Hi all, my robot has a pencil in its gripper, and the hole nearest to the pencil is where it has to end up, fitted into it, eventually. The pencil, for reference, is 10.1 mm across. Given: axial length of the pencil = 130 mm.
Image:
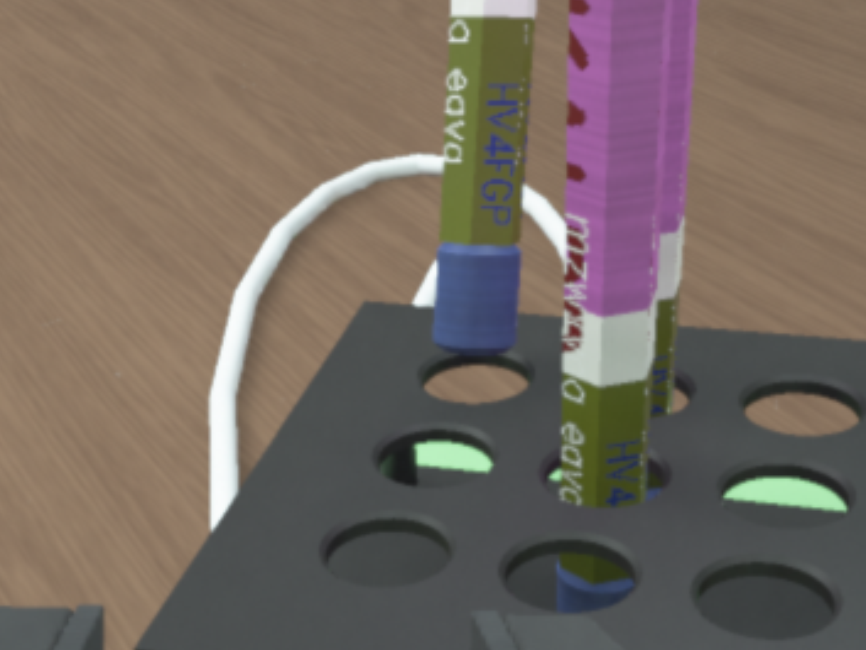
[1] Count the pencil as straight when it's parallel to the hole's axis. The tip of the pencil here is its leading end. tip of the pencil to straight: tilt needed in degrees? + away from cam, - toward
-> +18°

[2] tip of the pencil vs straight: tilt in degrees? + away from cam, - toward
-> -18°

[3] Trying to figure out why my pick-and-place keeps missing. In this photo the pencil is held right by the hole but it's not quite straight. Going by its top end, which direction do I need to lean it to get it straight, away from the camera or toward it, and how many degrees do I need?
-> Toward the camera, 18°

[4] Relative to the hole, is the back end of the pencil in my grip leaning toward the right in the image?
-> Yes

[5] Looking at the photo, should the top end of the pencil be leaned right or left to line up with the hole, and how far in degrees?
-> Left, 4°
